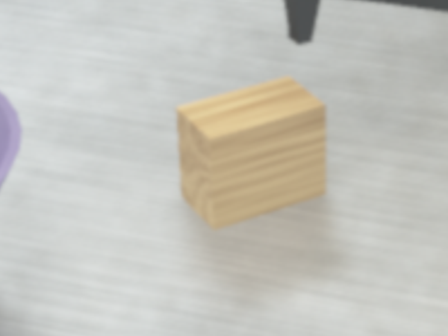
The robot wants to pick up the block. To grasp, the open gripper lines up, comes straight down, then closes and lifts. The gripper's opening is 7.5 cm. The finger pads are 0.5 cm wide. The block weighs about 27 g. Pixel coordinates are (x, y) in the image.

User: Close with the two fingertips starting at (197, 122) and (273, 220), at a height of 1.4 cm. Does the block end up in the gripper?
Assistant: Yes.
